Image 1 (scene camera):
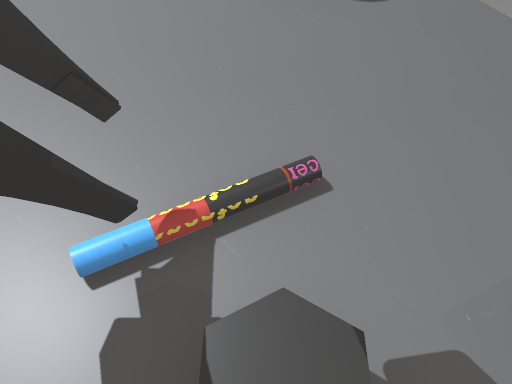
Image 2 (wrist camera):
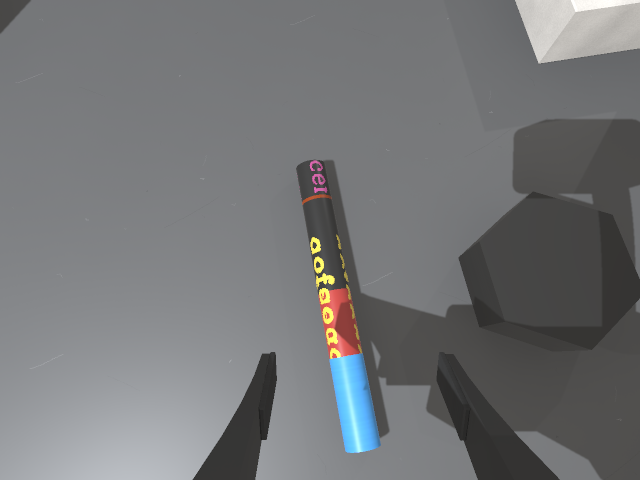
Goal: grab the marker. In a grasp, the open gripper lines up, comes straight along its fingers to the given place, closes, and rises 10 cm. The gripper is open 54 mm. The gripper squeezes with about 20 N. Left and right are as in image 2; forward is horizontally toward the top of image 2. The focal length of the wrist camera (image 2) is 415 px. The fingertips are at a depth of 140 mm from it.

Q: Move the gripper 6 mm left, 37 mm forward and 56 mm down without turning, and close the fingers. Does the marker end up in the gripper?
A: Yes.

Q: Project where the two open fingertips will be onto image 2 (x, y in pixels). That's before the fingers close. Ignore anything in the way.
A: (279, 286) and (389, 285)
